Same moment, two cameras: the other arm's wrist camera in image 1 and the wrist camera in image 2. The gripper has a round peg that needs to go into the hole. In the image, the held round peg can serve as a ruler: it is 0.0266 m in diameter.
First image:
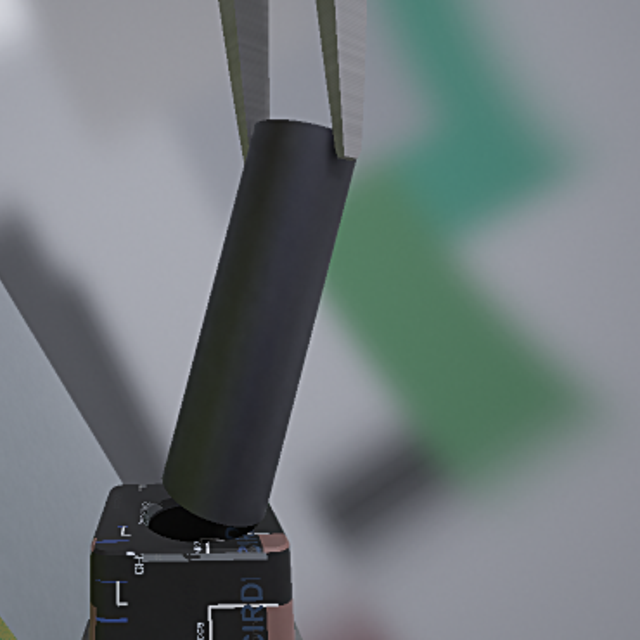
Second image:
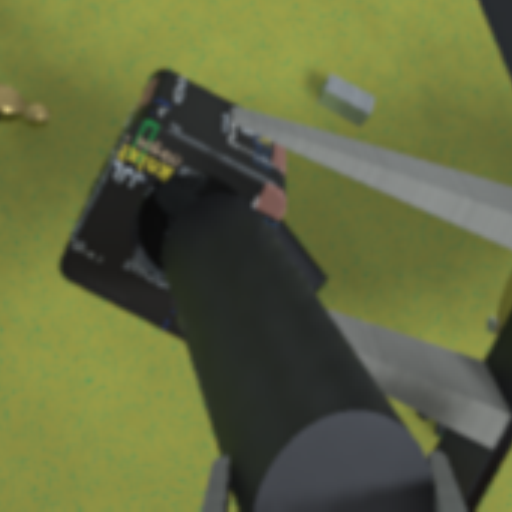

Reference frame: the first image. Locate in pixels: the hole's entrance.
(201, 515)

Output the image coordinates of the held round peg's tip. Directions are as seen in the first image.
(213, 492)

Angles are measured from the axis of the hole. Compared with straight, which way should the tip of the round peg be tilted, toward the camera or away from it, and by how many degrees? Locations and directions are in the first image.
Toward the camera, 8°

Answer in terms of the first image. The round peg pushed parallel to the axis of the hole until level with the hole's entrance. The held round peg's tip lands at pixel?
(214, 526)

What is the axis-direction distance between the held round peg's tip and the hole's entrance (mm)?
7.9 mm

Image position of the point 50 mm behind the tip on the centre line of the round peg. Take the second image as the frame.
(268, 358)

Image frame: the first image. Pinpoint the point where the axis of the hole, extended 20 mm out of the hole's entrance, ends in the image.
(199, 434)

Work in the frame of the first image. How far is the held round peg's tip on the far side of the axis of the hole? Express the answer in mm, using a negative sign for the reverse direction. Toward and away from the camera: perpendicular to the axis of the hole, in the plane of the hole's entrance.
-6.5

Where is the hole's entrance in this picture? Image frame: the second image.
(190, 230)

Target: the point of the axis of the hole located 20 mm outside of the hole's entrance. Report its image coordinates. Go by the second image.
(180, 280)

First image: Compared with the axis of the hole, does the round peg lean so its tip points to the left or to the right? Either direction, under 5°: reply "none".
Left

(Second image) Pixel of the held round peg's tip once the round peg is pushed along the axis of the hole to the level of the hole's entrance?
(219, 233)

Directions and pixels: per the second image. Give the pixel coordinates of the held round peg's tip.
(217, 251)

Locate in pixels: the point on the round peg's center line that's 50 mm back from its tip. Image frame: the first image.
(263, 298)
